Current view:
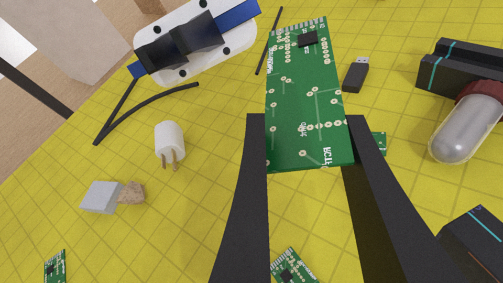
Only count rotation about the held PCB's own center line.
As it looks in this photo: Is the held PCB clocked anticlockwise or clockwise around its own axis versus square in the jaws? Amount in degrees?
19.7° anticlockwise

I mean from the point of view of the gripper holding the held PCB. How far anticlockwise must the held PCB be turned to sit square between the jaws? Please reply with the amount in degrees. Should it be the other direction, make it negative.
-19.7

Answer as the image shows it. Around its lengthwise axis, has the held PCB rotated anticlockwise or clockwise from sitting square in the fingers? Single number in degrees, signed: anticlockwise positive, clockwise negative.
19.7

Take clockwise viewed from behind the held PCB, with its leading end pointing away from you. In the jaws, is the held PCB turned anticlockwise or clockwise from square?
anticlockwise
